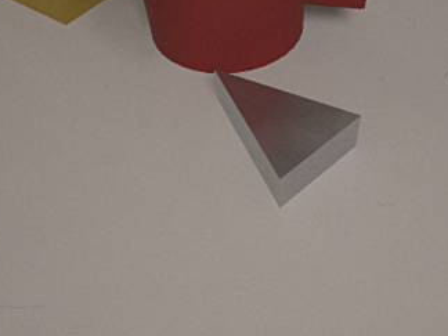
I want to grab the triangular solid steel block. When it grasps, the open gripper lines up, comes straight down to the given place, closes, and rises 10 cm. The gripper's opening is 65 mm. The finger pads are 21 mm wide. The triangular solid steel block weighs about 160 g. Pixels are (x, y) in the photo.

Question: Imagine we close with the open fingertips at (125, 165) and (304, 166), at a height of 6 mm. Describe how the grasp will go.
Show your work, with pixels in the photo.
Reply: Way in: a finger hits the triangular solid steel block at (307, 158).
Answer: A finger hits the triangular solid steel block on the way in.
